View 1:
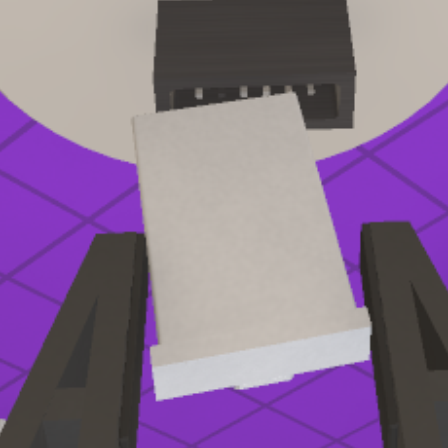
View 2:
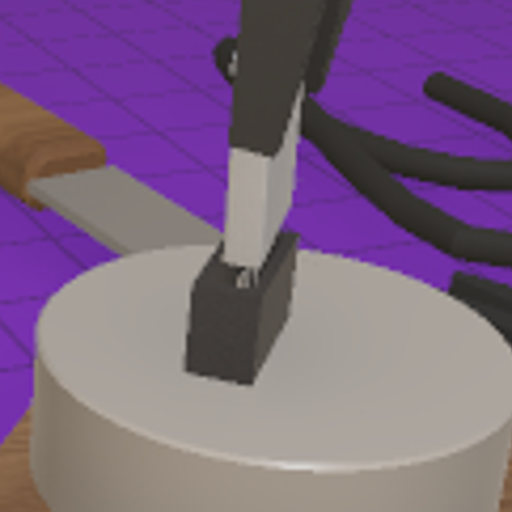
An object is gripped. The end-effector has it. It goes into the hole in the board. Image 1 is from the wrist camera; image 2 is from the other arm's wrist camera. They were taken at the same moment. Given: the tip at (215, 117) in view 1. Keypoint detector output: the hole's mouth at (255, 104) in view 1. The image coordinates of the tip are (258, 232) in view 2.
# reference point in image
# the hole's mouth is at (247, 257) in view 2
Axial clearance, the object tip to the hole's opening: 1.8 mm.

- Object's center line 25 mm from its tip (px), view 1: (255, 319)
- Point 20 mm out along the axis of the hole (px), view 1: (260, 258)
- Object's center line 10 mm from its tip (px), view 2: (263, 166)
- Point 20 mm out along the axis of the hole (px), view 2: (264, 112)
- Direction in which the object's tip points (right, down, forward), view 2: [0.04, 0.82, 0.57]
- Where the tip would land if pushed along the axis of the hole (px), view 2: (256, 245)
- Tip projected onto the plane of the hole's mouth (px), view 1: (215, 105)
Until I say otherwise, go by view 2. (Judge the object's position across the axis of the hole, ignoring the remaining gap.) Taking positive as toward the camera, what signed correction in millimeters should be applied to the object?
+4.4 mm
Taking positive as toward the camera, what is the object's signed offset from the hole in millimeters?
-4.4 mm
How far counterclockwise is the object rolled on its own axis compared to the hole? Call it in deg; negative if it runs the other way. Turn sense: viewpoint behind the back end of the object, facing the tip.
0
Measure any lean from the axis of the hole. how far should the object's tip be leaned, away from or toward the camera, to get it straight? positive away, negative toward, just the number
-9°
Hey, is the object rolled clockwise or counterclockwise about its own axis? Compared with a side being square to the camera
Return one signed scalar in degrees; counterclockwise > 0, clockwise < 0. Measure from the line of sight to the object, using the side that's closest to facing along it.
-12
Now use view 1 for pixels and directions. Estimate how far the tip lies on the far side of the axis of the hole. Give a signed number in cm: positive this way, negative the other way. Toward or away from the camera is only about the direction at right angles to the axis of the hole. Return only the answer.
0.00
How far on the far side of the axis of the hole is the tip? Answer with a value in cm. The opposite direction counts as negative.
0.00
